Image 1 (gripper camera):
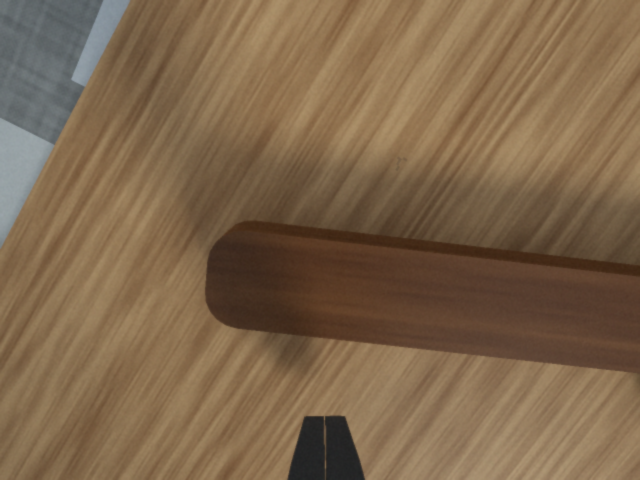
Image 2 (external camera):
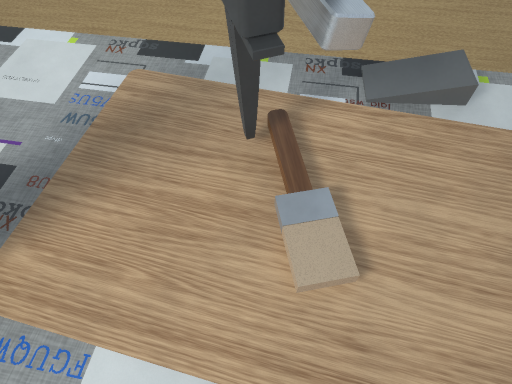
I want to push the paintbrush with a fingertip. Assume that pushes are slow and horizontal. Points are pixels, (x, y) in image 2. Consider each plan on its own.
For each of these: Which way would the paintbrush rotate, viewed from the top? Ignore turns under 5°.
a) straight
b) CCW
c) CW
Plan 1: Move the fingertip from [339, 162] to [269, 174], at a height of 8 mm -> b
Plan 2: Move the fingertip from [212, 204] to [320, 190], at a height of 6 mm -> c
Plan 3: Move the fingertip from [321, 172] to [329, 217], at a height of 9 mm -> c
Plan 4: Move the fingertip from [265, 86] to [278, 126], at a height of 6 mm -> a
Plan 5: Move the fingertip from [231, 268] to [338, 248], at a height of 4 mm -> b
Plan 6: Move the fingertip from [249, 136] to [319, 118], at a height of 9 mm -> c
